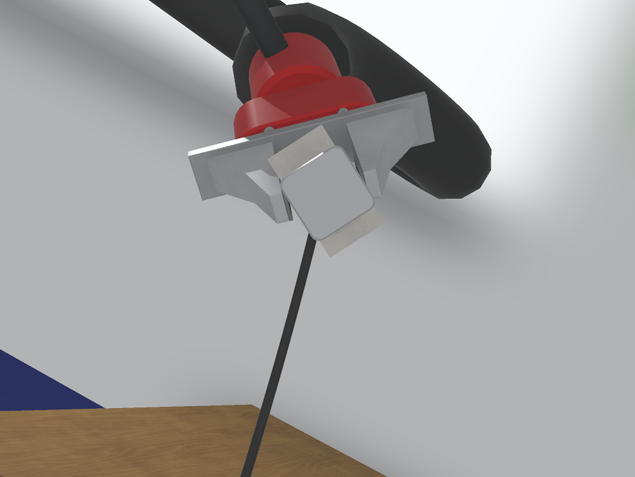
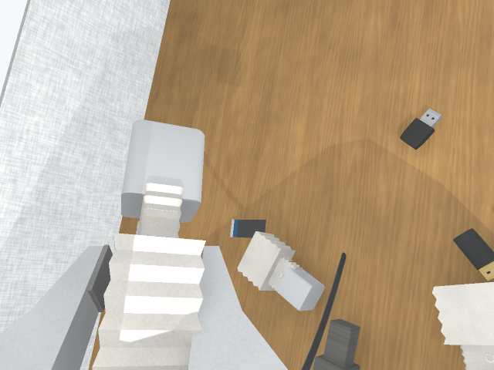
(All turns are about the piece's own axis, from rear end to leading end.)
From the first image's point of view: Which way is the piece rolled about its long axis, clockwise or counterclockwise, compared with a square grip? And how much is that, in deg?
Counterclockwise, 18.4 degrees
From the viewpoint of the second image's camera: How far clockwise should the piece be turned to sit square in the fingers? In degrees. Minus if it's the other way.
-18.4
